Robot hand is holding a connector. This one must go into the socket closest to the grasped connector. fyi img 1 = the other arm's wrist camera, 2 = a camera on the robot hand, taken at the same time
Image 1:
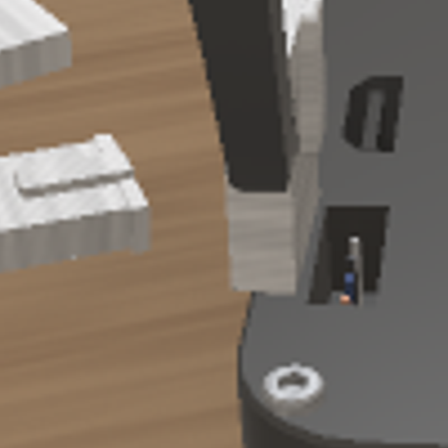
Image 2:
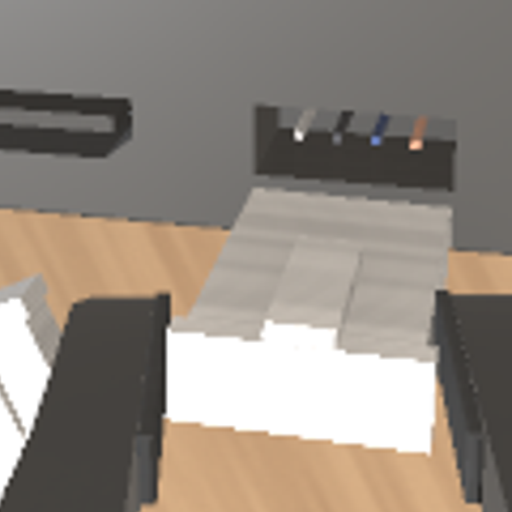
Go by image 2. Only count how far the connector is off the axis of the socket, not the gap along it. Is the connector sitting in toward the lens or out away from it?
out
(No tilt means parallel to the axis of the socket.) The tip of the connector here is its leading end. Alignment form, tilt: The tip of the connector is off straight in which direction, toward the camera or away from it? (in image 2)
The tip is off straight by 2° away from the camera.
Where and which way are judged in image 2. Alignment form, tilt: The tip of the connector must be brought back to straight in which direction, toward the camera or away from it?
The tip must be brought back 2° toward the camera.
